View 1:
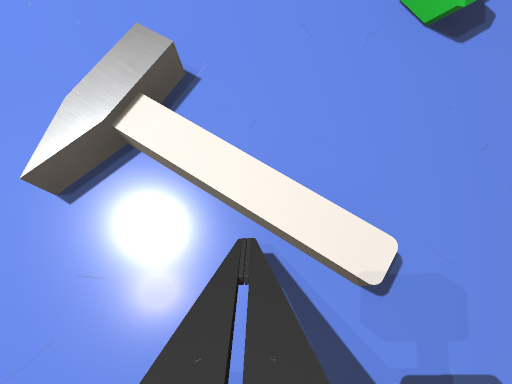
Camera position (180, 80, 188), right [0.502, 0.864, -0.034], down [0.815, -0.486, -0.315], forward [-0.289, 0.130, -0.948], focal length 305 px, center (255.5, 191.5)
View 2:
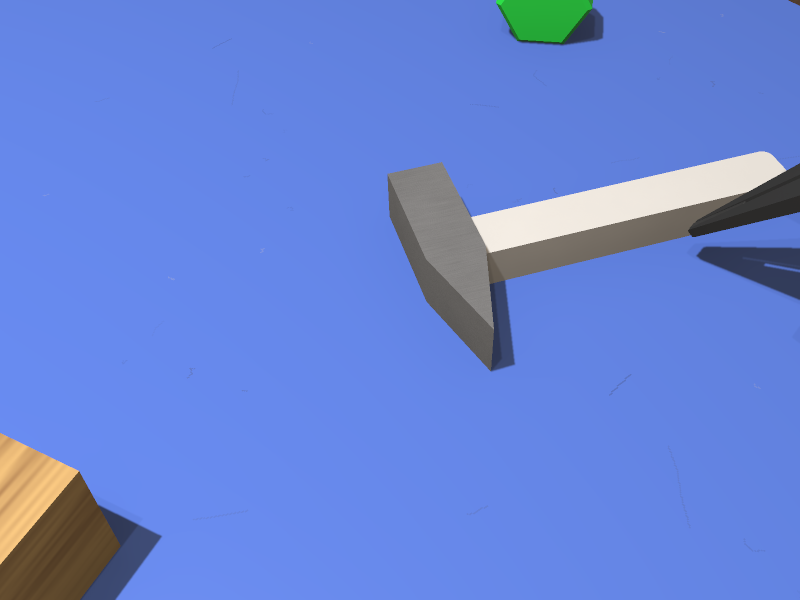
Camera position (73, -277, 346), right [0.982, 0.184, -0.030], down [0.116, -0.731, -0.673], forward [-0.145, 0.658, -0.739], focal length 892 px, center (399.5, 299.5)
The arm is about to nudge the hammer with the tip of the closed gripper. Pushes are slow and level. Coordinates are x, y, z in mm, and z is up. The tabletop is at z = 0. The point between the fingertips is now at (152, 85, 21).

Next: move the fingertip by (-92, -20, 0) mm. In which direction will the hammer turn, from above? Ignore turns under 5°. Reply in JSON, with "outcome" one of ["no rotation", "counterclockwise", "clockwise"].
{"outcome": "counterclockwise"}

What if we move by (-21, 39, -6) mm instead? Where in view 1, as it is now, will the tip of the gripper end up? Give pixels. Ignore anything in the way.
(287, 180)
